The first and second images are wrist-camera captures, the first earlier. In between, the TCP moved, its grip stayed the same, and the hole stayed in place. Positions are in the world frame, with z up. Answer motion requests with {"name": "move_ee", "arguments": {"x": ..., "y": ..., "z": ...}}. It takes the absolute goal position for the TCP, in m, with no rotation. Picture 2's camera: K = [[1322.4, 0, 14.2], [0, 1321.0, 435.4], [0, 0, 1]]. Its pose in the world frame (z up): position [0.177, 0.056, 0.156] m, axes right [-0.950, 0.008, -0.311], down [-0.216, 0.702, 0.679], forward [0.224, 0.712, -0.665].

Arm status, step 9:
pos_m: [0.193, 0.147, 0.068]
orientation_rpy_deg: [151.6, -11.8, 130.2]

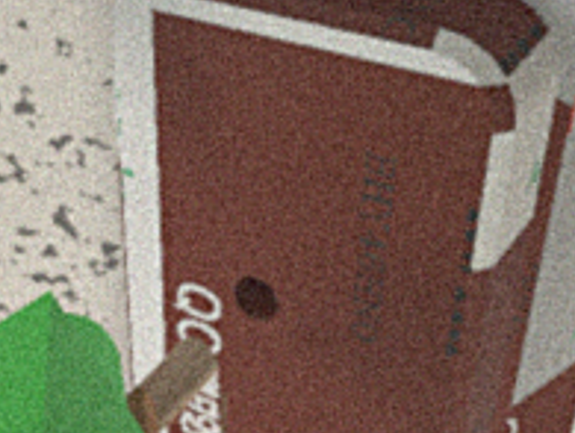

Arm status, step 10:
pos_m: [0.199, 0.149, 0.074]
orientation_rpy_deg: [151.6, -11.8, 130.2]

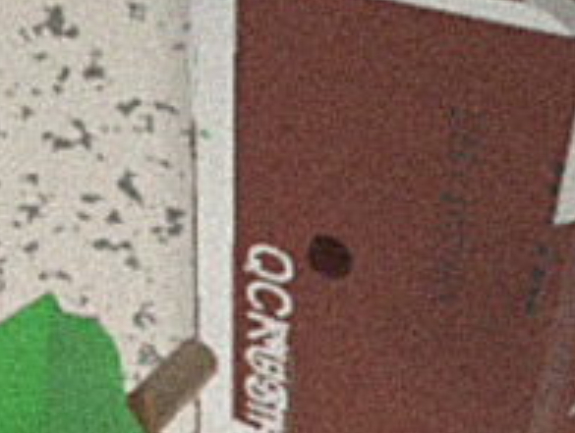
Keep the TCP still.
{"name": "move_ee", "arguments": {"x": 0.199, "y": 0.149, "z": 0.074}}
